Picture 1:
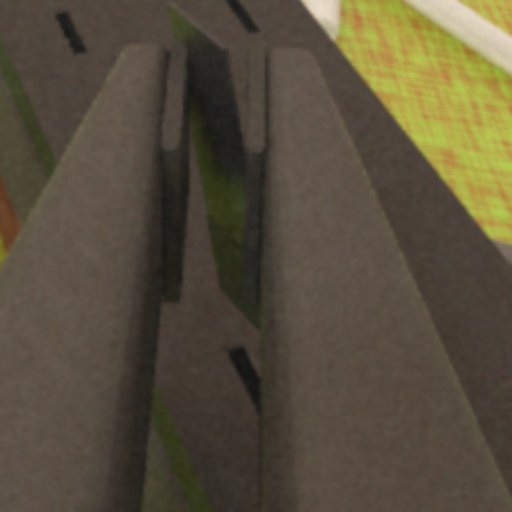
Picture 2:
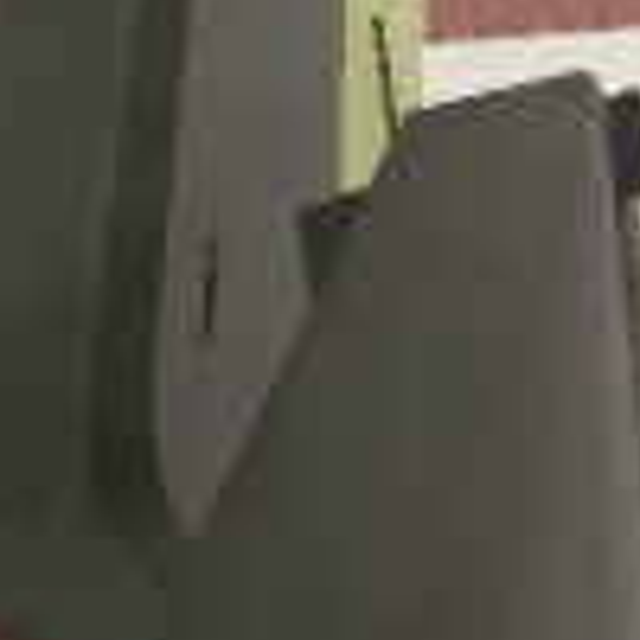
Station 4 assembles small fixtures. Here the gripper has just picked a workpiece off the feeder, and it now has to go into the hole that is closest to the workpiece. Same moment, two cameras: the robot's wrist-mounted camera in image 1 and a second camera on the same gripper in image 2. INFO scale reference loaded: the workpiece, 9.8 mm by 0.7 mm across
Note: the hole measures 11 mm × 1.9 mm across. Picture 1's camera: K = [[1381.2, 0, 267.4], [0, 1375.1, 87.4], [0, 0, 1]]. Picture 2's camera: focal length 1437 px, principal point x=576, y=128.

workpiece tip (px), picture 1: x=247, y=314
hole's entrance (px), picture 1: x=254, y=383
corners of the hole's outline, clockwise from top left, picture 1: x=226, y=347, x=243, y=344, x=283, y=420, x=266, y=424
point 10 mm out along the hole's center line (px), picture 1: x=265, y=310
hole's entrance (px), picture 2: x=211, y=290
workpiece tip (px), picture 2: x=305, y=261
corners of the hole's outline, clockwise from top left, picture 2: x=211, y=232, x=219, y=242, x=210, y=349, x=202, y=340
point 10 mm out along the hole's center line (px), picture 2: x=317, y=273
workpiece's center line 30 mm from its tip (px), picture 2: x=614, y=150
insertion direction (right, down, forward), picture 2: [-0.98, 0.16, 0.11]
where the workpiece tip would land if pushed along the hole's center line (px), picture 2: x=204, y=277
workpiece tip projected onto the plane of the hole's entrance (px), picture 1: x=238, y=382
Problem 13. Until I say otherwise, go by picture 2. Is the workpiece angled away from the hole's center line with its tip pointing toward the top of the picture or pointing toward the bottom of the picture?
down
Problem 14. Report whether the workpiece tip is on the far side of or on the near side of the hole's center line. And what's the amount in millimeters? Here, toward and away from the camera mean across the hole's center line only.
near side, 1.1 mm
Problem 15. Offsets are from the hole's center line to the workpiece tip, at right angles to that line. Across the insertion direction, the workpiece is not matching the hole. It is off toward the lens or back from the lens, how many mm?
Toward the lens, 1.1 mm.
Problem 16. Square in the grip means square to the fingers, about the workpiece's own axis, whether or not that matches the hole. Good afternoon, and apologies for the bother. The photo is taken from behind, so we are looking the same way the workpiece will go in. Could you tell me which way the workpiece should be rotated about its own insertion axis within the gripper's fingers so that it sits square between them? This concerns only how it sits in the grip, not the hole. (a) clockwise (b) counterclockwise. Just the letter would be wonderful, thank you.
a
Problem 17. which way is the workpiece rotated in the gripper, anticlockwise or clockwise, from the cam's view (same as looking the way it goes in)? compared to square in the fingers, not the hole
anticlockwise
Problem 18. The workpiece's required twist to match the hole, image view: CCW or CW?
CW
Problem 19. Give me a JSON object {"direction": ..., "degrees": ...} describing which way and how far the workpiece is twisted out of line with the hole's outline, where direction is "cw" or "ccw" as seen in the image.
{"direction": "ccw", "degrees": 9}
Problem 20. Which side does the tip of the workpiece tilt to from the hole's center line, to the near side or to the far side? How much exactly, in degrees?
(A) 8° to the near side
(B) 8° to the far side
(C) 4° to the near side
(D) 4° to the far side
B
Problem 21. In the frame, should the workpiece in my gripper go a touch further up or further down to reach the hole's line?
down
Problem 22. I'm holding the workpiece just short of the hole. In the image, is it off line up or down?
up
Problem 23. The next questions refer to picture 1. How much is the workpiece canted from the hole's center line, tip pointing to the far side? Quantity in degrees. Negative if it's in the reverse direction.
2
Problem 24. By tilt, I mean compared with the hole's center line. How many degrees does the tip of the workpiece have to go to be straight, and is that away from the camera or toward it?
2°, toward the camera
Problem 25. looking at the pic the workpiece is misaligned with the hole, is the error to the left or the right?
to the left
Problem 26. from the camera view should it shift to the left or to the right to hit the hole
to the right
